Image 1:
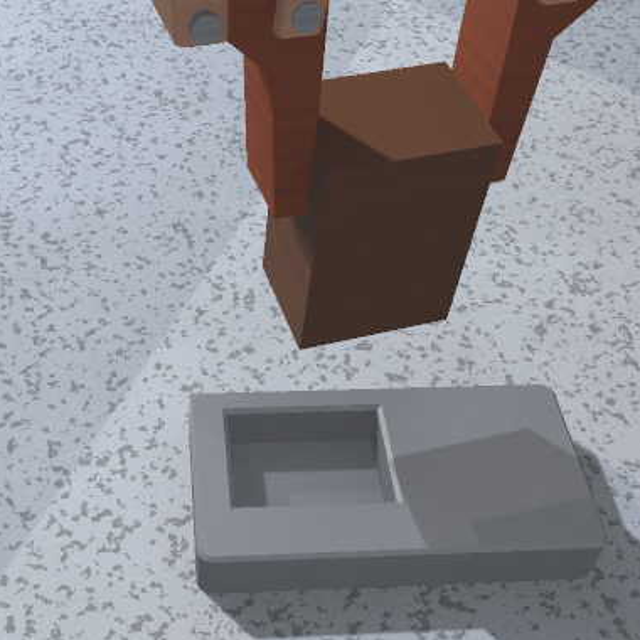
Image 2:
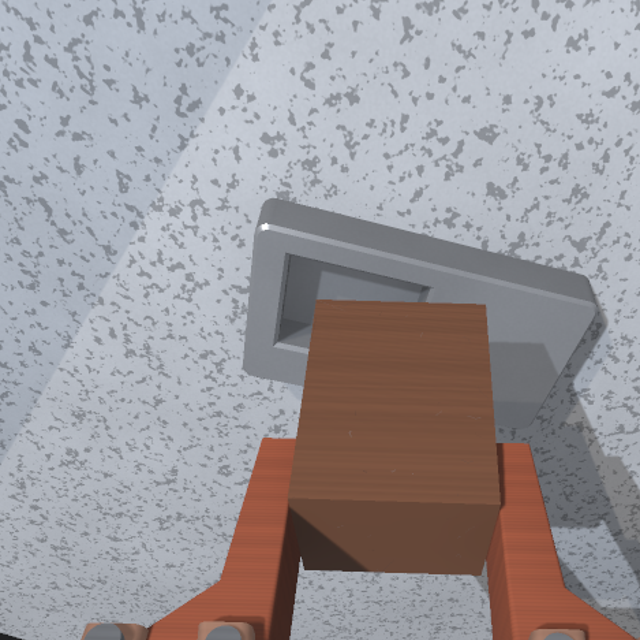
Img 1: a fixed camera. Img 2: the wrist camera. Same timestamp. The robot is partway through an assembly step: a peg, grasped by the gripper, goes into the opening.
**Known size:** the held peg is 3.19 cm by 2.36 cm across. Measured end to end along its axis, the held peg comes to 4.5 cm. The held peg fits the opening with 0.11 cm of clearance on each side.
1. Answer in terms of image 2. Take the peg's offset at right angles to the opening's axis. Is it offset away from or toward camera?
Toward

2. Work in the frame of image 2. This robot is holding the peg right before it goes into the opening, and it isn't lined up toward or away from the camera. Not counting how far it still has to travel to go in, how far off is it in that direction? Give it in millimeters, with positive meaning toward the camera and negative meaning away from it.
+16.1 mm

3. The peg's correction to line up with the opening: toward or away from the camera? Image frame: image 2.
Away

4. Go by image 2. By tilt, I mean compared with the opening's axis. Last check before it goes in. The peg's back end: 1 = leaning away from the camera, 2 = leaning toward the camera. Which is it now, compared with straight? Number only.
1

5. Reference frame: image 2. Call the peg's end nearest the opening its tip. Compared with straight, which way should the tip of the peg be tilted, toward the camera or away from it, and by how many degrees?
Away from the camera, 5°

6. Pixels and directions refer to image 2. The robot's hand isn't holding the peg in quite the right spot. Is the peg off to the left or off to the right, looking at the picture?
It's off to the right.

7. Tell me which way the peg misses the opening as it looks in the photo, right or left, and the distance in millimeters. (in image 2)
Right, 11.4 millimeters

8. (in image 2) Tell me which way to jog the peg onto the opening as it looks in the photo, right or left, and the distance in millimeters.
Left, 11.4 millimeters

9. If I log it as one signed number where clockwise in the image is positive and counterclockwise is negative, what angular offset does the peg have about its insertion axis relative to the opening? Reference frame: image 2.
-13°

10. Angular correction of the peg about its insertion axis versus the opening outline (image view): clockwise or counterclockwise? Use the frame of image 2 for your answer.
clockwise

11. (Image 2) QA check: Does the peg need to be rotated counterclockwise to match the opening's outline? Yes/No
No
